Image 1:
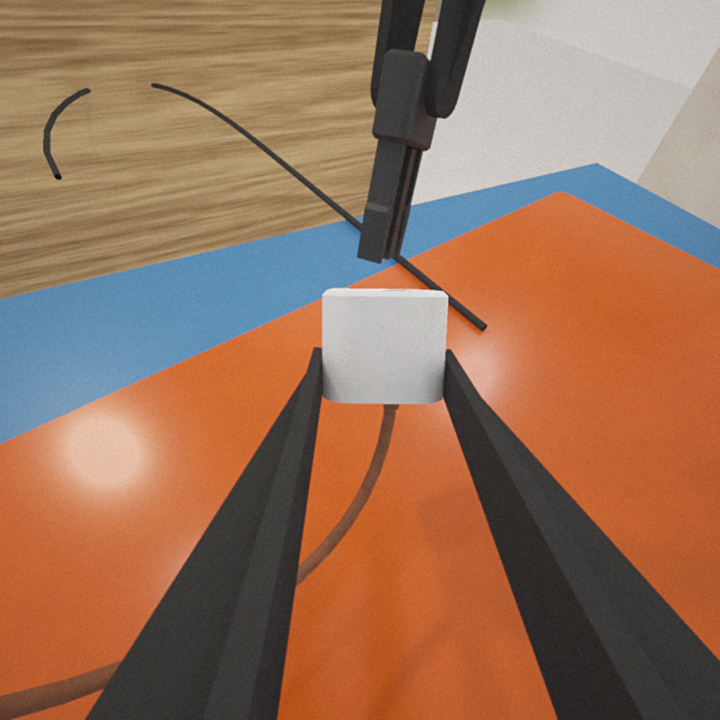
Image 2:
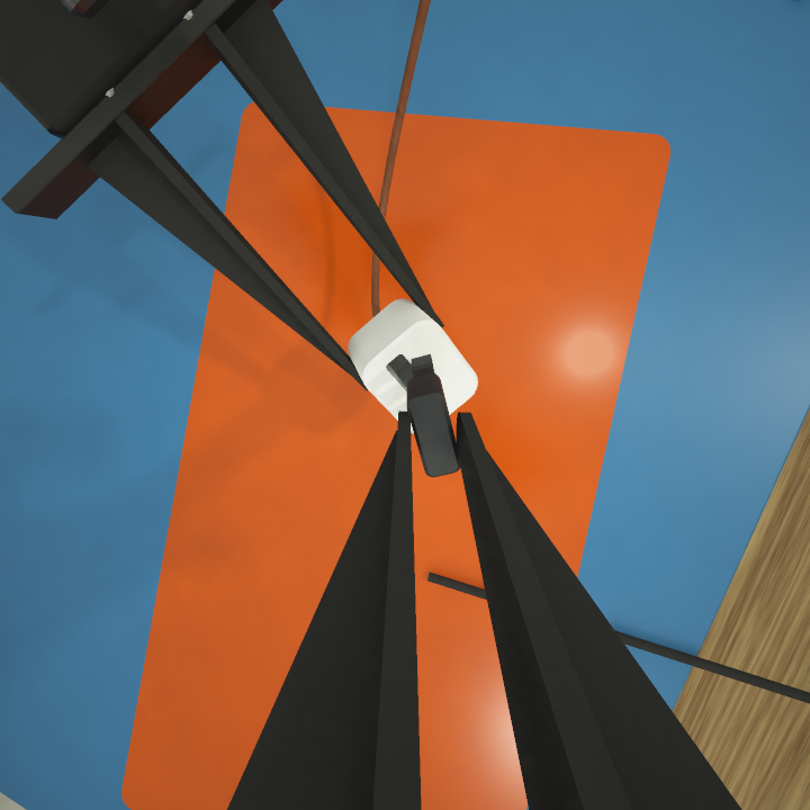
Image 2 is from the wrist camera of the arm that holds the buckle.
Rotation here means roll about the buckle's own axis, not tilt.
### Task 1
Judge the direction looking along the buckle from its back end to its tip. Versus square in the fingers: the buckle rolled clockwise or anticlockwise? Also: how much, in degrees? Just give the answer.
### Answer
anticlockwise, 16 deg
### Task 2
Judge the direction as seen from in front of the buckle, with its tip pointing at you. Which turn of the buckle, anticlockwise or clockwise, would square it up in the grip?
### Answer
anticlockwise
